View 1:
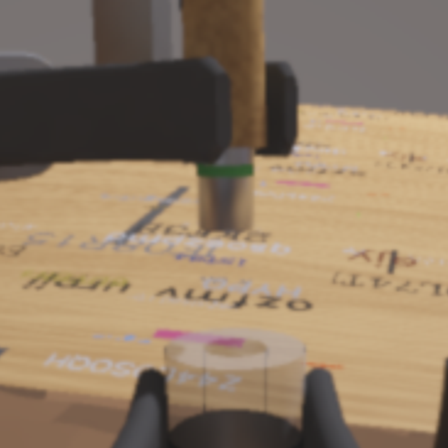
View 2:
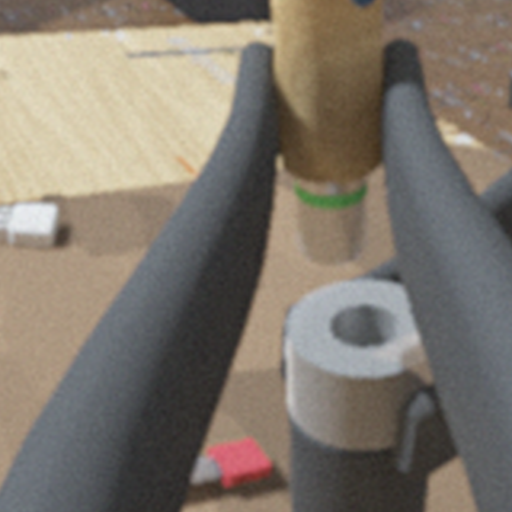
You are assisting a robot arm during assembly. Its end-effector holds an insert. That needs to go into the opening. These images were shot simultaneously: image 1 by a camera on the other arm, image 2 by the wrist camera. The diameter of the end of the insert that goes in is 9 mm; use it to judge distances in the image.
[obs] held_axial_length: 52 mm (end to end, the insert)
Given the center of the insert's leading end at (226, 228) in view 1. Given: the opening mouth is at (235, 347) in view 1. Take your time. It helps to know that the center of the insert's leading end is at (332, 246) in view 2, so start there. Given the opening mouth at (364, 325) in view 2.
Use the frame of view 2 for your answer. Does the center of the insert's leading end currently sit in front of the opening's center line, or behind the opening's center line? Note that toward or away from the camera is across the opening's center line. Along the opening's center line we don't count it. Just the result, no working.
in front

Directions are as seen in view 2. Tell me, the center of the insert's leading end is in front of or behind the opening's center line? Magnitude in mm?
5.7 mm in front

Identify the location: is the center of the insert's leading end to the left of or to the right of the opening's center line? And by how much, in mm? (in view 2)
4.4 mm left
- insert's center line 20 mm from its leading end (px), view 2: (330, 105)
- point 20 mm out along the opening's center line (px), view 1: (233, 218)

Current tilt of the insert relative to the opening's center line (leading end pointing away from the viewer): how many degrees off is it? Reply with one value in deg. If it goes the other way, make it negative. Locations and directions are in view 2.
0.0

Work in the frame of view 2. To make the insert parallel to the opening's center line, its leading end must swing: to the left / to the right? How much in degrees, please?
0.5° left
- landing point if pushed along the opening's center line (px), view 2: (332, 351)
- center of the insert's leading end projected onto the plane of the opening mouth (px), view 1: (227, 334)
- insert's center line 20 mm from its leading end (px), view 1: (224, 101)
